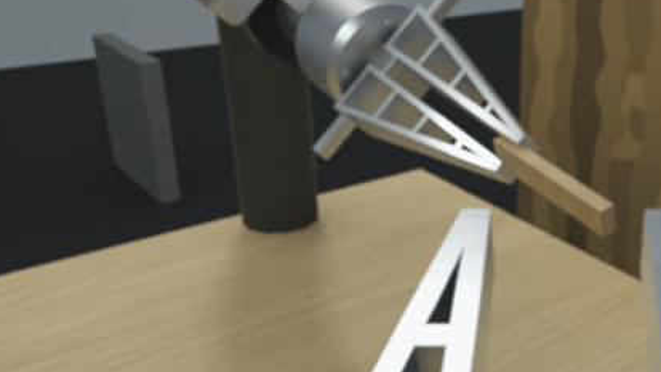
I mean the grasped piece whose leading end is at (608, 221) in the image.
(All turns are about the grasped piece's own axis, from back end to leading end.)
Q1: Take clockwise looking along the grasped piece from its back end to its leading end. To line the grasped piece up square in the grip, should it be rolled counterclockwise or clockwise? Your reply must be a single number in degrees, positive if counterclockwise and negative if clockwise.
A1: -31.7
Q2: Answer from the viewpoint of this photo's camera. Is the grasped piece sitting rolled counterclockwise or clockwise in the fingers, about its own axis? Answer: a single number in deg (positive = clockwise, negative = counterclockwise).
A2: 31.7
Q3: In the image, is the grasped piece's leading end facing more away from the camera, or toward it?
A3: toward
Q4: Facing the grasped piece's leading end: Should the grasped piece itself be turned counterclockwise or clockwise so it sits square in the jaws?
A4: counterclockwise
